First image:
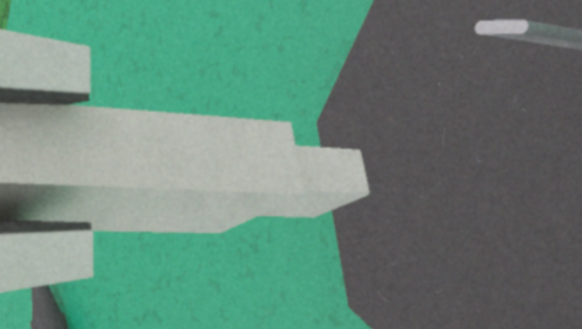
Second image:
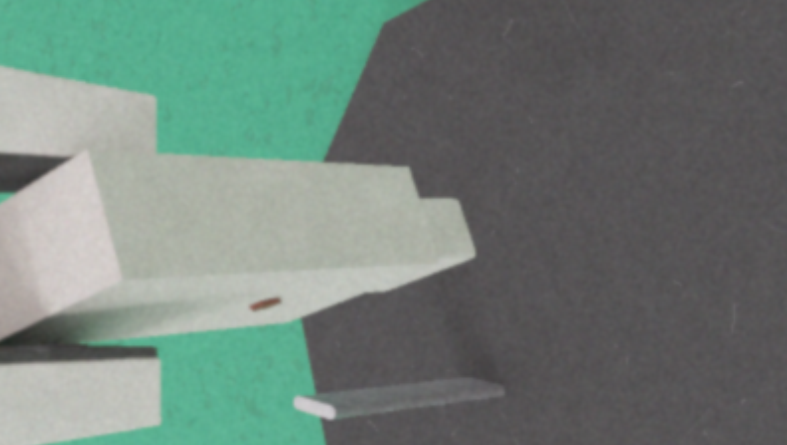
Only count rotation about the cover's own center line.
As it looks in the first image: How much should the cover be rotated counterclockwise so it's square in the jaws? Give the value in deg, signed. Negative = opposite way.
-17
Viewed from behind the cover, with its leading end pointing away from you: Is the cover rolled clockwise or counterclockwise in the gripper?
counterclockwise
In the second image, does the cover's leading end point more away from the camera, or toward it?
away
